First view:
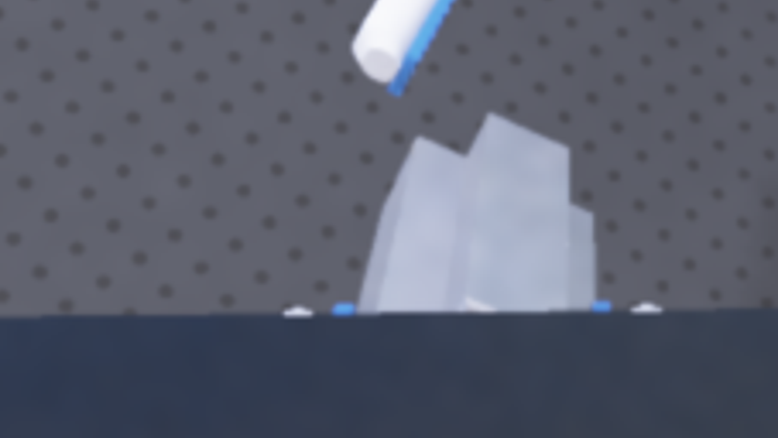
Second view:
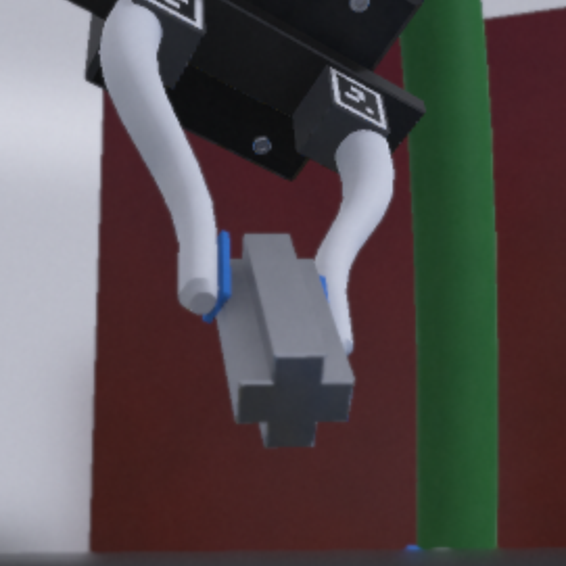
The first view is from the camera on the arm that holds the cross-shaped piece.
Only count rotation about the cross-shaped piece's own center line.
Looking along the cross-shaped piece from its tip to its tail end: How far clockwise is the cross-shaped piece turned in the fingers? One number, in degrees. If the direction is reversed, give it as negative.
-26

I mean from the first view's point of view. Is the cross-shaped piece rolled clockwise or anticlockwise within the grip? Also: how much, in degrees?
26° clockwise
